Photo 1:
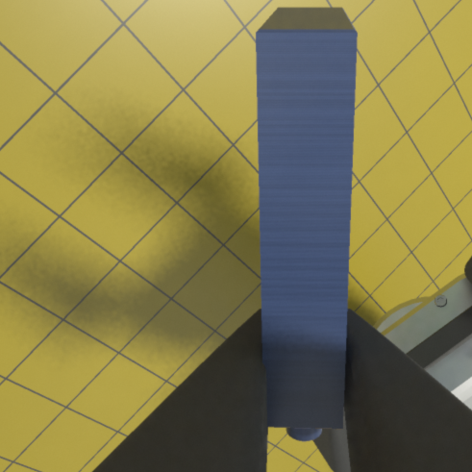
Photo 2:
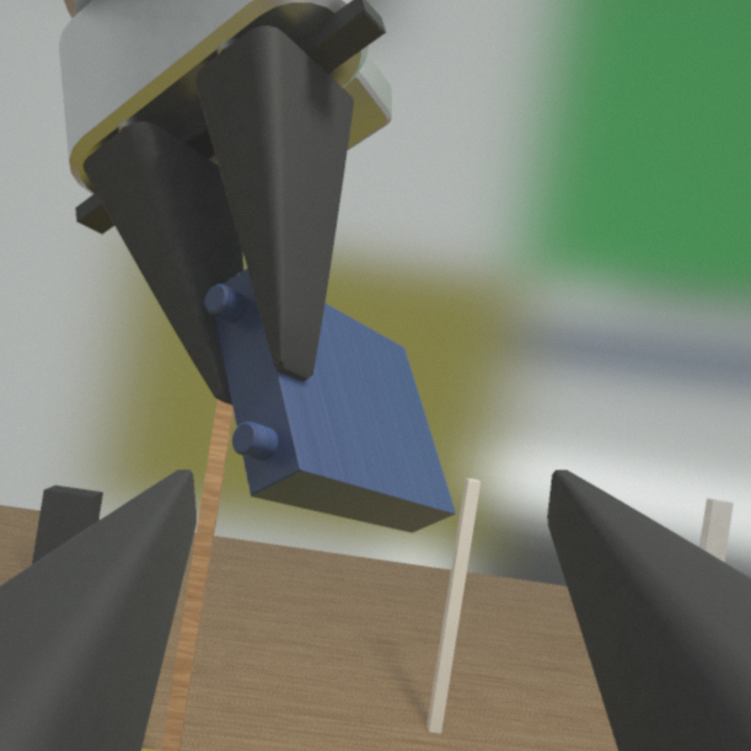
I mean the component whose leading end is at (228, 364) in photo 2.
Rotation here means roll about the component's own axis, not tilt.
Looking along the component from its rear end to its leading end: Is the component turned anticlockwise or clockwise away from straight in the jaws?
Clockwise
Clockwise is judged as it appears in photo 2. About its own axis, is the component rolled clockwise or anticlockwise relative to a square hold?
Anticlockwise
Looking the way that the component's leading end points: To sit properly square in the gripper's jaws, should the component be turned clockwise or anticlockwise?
Anticlockwise
